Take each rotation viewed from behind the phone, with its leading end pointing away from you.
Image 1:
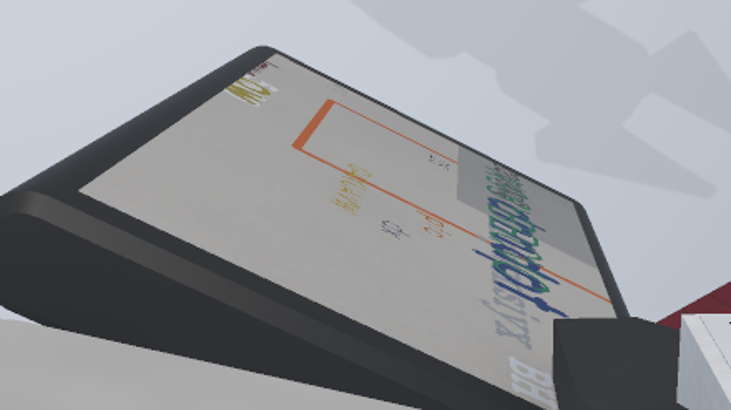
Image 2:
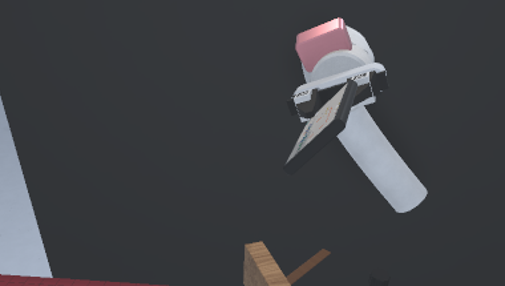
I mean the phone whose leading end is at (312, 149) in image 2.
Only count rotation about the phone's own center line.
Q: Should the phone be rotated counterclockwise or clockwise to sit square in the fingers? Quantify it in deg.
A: counterclockwise, 28 deg
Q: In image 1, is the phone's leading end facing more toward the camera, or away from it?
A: away
